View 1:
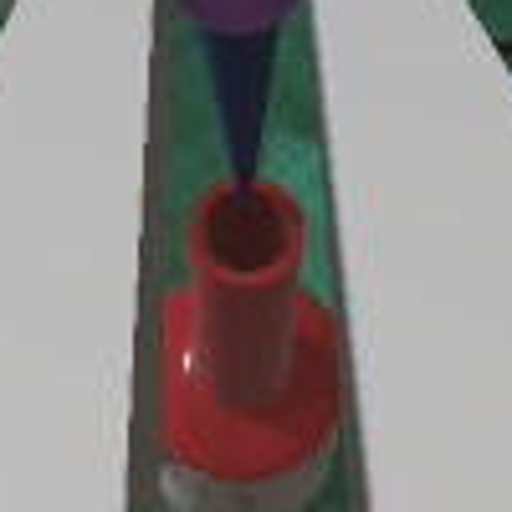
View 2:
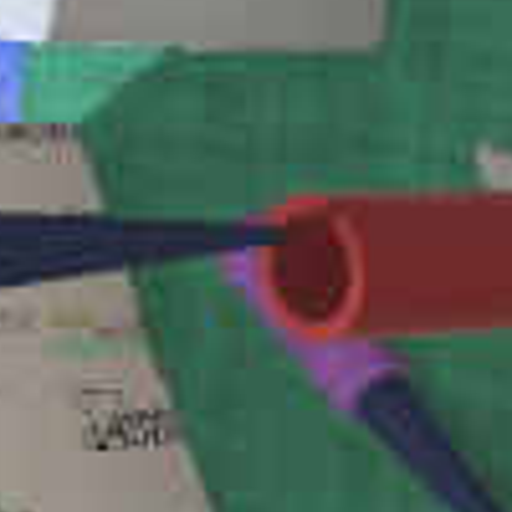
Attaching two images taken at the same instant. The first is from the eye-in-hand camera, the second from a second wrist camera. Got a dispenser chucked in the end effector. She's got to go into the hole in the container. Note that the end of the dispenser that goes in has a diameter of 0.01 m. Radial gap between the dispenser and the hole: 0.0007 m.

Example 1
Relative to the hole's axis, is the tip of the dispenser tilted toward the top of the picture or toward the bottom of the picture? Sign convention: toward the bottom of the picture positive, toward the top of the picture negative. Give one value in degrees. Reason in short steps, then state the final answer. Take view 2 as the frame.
Tip at (275, 234)
30 mm back along its center line: (32, 248)
If it were straight, that would be at (34, 243)
The difference has a component of 5.0 px toward the bottom of the picture
At about 10.66 px/mm, that's 5.0 / 10.66 = 0.5 mm
Its rear end leans asin(0.5 / 30) = 1° that way, so its tip points toward the top of the picture
Answer: -1
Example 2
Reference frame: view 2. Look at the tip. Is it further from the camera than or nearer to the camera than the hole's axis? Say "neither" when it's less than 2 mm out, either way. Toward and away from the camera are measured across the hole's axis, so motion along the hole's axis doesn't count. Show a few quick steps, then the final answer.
View 2: tip at (275, 234), hole at (309, 267)
View 1: tip at (244, 191), hole at (245, 228)
Let g be the gap along the axis, d the offset away from view 2's camera, and s the offset downward in view 2
s ≈ -3.4 mm
In view 2 it looks 3.0 mm out along the axis: 0.73 g + 0.68 d + 0.01 s = 3.0
In view 1 it looks -0.2 mm across the axis (right is positive): -0.8 d - 0.6 s = -0.2
Solving: g = 1.5 mm, d = 2.8 mm
Answer: further
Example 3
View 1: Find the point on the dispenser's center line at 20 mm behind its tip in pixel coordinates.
(242, 120)
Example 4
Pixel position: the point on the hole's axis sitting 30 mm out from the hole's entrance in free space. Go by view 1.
(248, 122)
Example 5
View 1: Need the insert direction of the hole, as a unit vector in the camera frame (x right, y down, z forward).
[-0.02, 0.57, 0.82]
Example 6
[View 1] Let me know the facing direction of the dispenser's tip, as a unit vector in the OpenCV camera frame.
[0.01, 0.57, 0.82]
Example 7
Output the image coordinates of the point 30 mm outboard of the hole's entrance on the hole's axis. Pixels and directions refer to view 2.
(67, 278)
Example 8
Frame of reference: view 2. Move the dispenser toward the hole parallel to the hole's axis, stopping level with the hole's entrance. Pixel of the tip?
(286, 234)
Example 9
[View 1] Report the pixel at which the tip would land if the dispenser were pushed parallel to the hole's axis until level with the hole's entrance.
(244, 195)
